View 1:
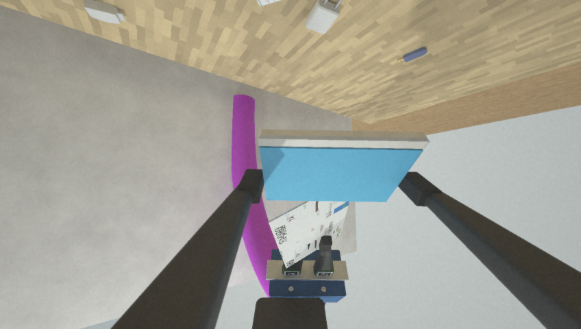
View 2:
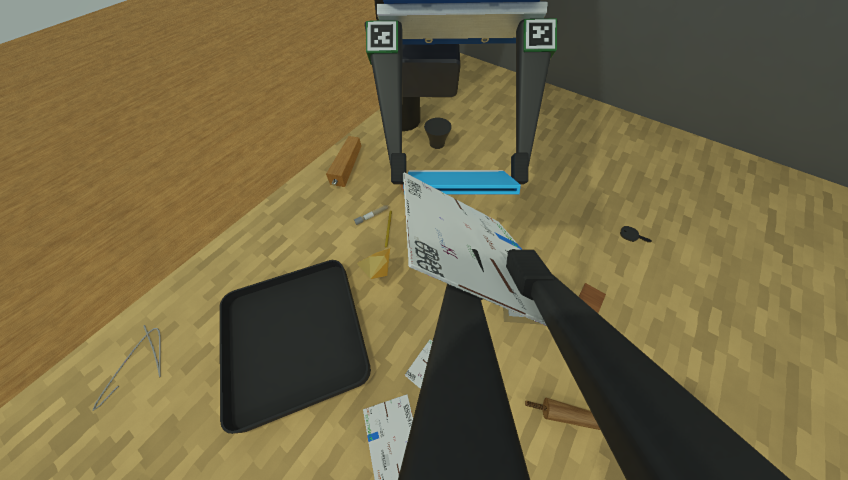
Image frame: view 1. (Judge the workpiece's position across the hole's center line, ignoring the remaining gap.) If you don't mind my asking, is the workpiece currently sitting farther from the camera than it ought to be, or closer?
farther
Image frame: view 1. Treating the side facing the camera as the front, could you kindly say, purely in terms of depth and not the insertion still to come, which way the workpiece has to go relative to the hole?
Toward the front
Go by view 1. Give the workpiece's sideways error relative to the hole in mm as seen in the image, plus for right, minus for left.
-5.2 mm
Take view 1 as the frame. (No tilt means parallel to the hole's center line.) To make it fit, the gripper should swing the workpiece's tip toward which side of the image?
Right
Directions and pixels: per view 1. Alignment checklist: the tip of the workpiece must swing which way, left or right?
right
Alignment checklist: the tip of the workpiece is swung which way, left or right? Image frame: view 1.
left
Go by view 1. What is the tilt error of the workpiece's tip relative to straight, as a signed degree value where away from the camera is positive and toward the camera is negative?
-2.1°
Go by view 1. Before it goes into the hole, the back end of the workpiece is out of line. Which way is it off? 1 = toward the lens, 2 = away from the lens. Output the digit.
2
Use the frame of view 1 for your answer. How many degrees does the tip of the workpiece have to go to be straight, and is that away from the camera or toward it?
2.1°, away from the camera
